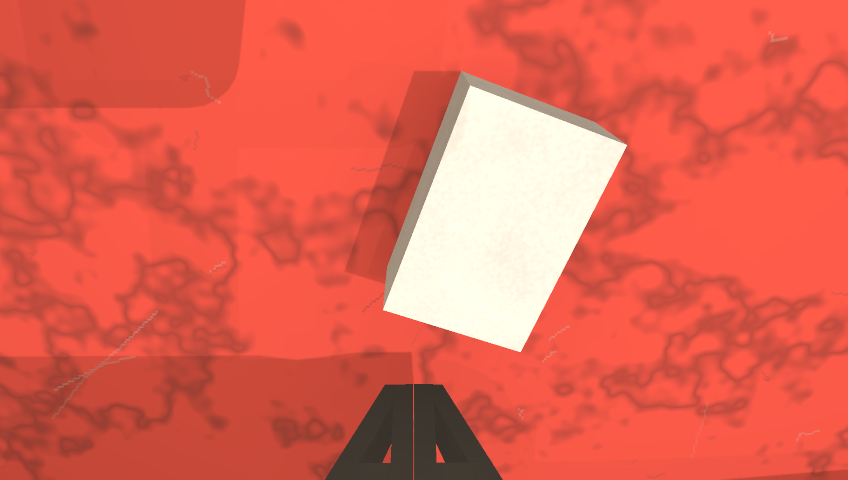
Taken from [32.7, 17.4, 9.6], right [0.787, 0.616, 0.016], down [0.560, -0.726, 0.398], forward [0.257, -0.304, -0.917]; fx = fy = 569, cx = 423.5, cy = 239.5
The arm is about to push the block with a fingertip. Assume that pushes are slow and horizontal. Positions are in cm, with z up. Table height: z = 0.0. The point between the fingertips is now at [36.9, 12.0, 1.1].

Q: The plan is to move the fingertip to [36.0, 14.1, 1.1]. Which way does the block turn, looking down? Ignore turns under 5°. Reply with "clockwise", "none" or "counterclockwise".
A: none

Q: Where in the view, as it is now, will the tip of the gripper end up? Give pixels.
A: [450, 294]
